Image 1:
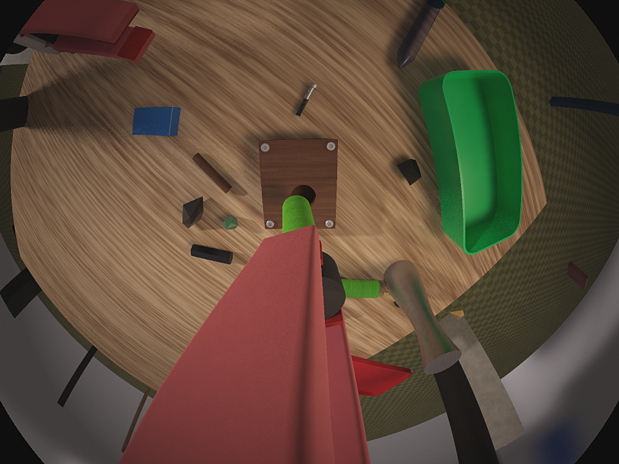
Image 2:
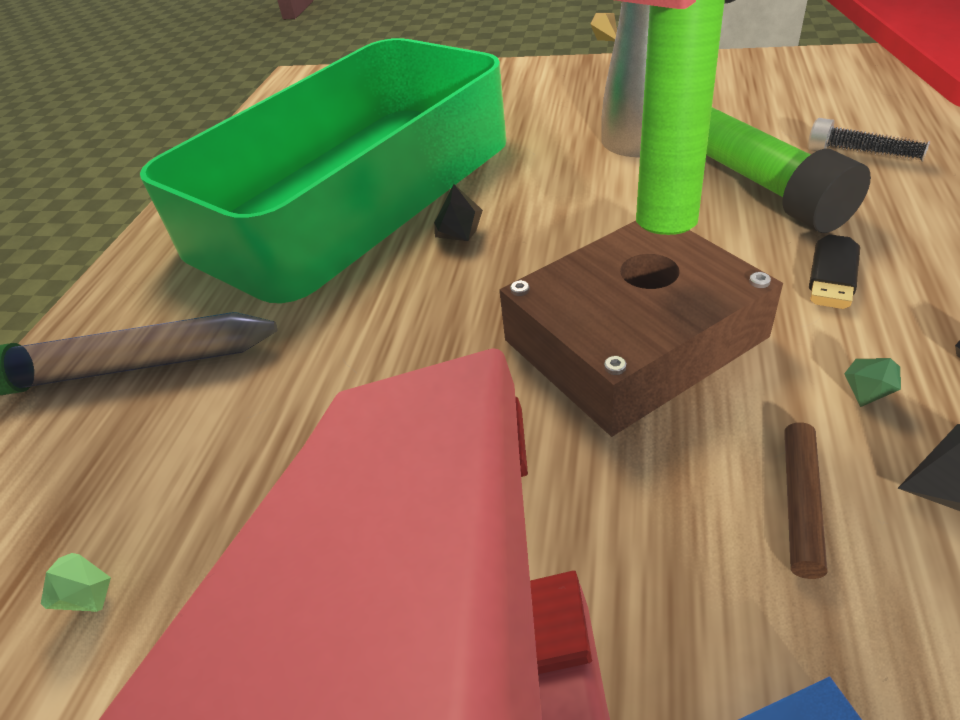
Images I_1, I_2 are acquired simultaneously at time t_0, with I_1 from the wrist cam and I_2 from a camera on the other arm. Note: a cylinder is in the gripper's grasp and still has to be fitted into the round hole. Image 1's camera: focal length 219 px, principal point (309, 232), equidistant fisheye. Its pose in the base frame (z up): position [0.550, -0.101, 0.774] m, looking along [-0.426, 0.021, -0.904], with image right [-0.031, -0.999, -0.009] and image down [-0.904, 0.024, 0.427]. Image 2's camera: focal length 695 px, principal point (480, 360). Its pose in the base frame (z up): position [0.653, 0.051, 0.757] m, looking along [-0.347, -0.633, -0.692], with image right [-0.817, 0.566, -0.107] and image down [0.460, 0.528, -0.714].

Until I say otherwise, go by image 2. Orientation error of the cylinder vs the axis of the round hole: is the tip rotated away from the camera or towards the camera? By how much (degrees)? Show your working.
If it were straight, the cylinder would be seen about 57° from end-on
It's seen about 66° from end-on
Its back end leans 66 - 57 = 9° away from the camera, so its tip points towards the camera
Answer: Towards, 9 degrees

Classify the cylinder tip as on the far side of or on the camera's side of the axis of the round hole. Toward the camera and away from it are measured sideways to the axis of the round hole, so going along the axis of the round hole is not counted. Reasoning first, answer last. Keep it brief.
Image 2: tip at (666, 223), round hole at (649, 270)
Image 1: tip at (296, 207), round hole at (303, 197)
Let g be the gap along the axis, d the offset away from image 2's camera, and s the offset to the right in image 2
s ≈ 4.3 mm
In image 2 it looks 16.1 mm out along the axis: 0.8 g + 0.6 d - 0.01 s = 16.1
In image 1 it looks -4.4 mm across the axis (right is positive): 0.78 d - 0.62 s = -4.4
Solving: g = 21.8 mm, d = -2.2 mm
Answer: Camera's side
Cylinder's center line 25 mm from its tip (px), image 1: (298, 224)
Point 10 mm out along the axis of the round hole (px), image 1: (302, 200)
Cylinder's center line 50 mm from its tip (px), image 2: (680, 68)
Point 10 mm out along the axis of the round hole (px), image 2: (651, 248)
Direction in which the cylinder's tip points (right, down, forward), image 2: [0.07, 0.82, 0.57]
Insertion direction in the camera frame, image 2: [0.11, 0.71, 0.69]
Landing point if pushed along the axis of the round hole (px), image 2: (661, 275)
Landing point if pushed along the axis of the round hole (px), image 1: (297, 198)
